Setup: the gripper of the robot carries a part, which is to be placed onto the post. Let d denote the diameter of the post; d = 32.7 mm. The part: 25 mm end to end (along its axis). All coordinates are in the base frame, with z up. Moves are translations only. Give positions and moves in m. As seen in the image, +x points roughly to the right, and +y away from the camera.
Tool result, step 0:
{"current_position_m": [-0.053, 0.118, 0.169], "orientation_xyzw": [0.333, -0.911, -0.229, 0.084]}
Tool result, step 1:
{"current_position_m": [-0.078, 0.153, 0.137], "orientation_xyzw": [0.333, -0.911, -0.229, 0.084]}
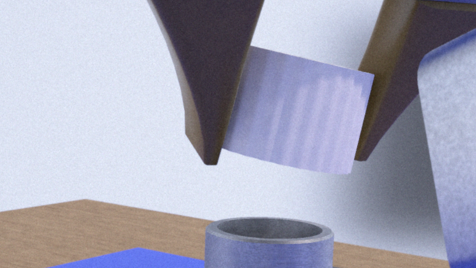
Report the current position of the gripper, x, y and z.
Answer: [-0.078, 0.153, 0.137]
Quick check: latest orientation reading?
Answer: [0.333, -0.911, -0.229, 0.084]
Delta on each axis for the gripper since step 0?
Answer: [-0.025, 0.035, -0.032]
